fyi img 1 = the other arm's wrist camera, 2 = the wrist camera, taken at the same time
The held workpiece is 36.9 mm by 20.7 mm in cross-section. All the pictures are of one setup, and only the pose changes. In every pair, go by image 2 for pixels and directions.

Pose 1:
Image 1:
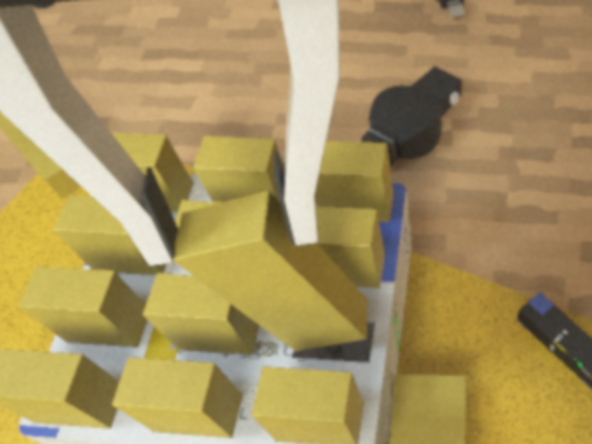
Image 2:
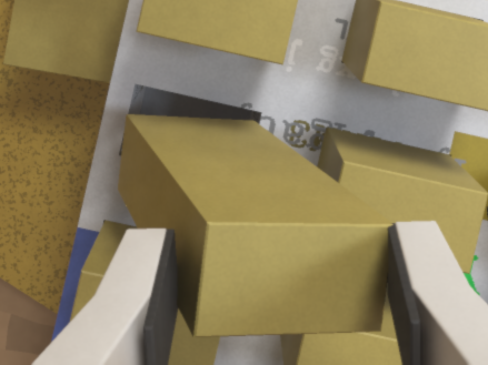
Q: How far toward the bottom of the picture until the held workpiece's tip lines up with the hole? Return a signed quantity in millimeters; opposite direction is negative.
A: -3.7
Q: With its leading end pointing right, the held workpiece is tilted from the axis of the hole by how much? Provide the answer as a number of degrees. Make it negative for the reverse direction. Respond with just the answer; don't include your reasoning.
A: -16.7
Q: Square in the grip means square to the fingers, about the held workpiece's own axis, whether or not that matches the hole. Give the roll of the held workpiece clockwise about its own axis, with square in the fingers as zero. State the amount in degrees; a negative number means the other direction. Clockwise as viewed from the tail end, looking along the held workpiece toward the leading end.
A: 9.5
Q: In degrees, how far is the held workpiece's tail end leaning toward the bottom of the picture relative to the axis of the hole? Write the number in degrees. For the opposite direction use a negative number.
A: 1.8
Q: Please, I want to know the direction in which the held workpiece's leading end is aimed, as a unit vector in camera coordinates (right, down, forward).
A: [-0.31, -0.05, 0.95]

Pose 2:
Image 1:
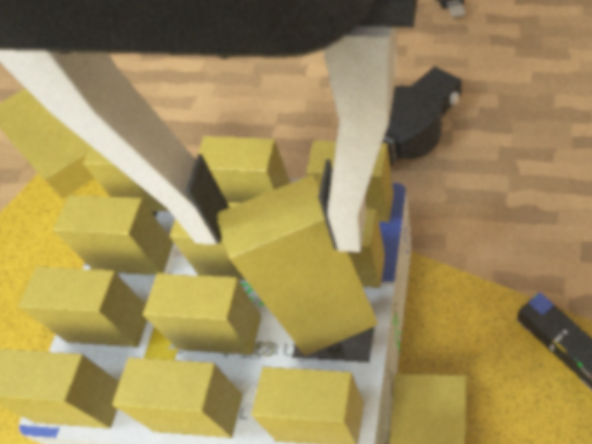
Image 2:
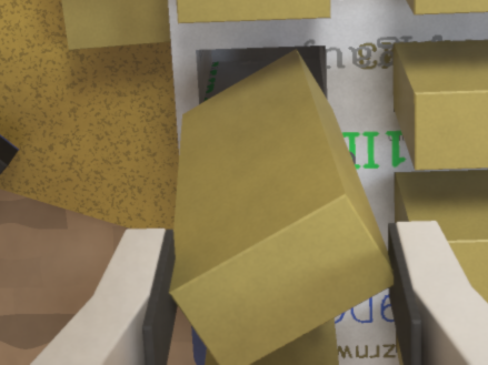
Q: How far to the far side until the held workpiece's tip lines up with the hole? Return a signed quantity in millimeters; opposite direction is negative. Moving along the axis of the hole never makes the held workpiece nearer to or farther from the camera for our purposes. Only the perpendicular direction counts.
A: -5.0
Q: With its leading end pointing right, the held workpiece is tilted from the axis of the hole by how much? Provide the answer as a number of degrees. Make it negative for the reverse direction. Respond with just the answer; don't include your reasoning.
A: -4.5
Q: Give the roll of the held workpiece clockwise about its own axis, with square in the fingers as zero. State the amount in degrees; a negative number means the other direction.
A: -27.7
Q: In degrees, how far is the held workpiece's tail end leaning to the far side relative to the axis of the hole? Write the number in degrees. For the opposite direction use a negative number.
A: -1.5
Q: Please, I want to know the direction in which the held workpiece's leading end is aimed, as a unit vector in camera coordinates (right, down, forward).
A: [-0.05, -0.20, 0.98]

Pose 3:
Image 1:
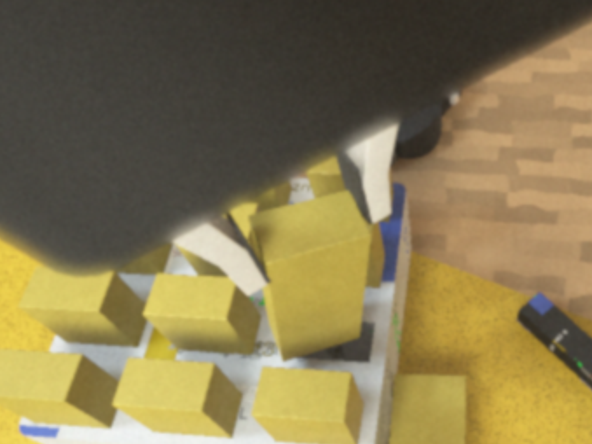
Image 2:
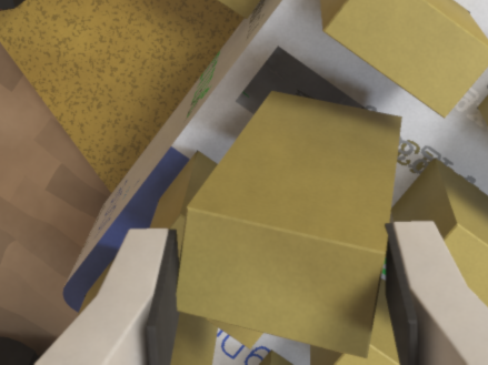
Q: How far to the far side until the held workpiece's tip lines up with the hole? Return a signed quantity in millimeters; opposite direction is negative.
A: -4.7
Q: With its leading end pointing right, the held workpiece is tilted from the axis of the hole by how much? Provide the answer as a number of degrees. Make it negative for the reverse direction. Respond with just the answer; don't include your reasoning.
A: 8.1
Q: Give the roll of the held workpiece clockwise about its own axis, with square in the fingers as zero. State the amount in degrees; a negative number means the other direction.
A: 10.7
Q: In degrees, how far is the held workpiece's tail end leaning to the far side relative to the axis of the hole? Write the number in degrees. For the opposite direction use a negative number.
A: -6.2
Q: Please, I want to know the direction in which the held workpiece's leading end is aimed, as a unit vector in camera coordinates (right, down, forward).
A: [0.20, -0.10, 0.97]
